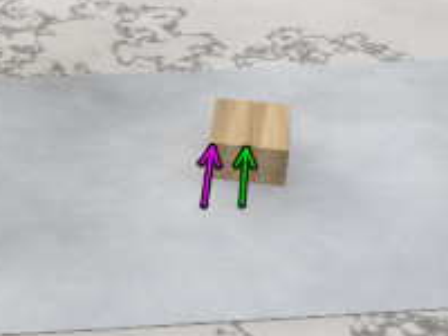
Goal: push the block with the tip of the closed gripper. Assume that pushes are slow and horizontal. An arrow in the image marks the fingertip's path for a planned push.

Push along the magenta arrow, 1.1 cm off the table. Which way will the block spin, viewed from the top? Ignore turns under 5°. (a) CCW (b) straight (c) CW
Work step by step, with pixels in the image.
The push goes from [203, 205] to [212, 147].
In the image, it goes mostly up.
The center of mass is at [249, 140].
The push's line passes left of the center of mass.
Pushing up, left of the center of mass, turns it clockwise.
Answer: c
